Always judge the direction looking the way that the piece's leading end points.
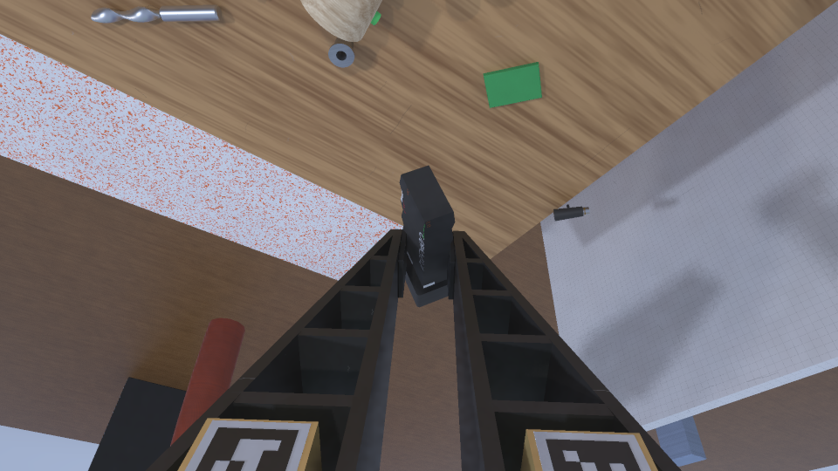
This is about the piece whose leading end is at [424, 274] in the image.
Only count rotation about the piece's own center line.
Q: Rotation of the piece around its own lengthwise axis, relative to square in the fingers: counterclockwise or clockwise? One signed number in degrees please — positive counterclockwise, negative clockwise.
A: 25

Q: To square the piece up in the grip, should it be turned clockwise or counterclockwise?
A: Clockwise
